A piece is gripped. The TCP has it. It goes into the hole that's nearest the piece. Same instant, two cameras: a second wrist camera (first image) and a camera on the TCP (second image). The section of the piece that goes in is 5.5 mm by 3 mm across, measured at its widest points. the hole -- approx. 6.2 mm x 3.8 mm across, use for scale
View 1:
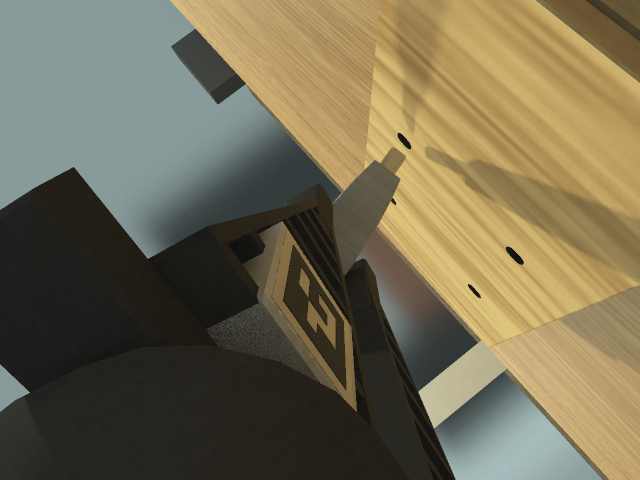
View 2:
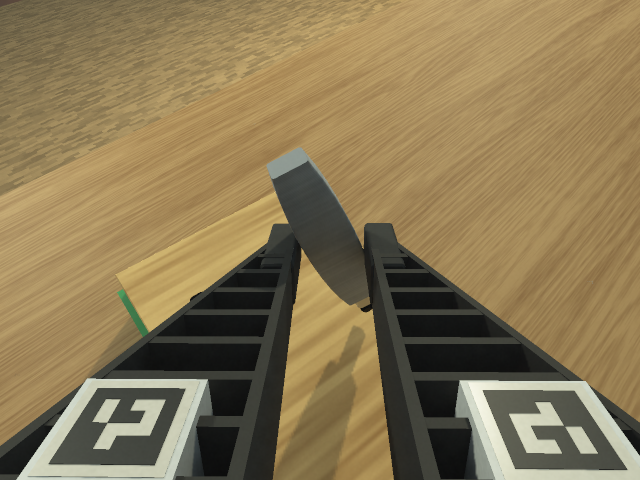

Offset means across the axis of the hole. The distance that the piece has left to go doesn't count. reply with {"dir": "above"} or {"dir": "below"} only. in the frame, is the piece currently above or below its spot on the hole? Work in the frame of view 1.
{"dir": "below"}

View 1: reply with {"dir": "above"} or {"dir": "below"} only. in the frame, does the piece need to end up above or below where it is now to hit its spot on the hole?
{"dir": "above"}

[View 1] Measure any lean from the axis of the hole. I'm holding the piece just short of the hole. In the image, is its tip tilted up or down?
Up

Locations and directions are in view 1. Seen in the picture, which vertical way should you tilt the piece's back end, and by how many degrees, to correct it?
Up, 18°

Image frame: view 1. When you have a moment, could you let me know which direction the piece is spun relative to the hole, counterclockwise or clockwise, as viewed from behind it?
Clockwise

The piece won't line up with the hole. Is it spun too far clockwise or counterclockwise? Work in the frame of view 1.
It's spun 19° too far clockwise.

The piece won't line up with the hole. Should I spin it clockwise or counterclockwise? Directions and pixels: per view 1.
Spin it 19° counterclockwise.

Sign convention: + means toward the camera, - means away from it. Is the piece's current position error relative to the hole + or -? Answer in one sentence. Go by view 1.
The error is +.

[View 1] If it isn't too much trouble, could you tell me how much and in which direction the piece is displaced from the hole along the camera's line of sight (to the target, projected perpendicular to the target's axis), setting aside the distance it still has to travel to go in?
0.7 mm toward the camera

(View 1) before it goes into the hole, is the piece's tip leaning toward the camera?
yes

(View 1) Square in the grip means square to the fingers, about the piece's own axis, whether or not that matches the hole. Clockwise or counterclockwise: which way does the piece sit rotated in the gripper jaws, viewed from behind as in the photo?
Counterclockwise

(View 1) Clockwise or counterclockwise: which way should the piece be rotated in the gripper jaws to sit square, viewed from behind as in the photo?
Clockwise
